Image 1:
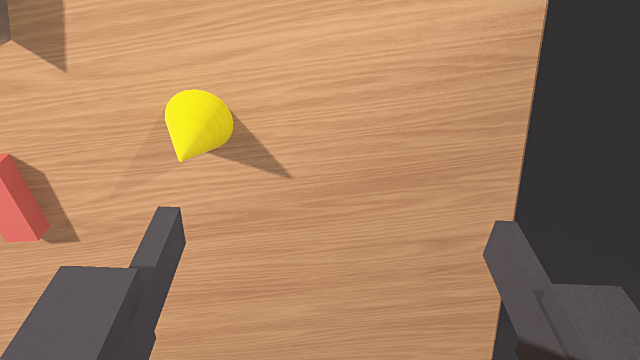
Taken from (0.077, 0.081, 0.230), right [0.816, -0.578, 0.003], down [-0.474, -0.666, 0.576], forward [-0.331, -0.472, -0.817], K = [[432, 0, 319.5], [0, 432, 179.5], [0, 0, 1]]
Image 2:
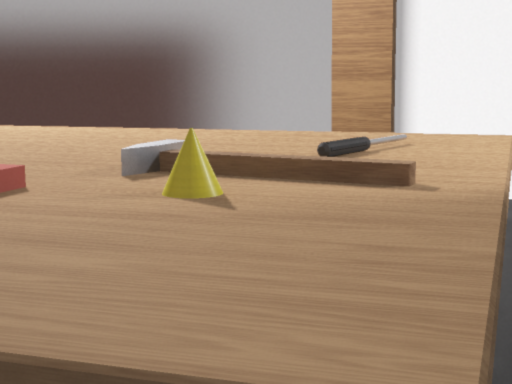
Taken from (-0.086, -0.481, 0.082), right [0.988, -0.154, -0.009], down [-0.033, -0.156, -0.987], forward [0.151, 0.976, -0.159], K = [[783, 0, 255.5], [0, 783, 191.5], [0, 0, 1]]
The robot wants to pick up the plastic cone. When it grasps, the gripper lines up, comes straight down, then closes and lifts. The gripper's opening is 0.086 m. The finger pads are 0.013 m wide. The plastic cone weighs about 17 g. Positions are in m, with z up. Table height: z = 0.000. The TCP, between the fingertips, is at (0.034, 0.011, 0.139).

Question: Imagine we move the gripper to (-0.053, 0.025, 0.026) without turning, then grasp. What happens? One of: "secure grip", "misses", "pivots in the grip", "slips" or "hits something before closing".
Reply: secure grip
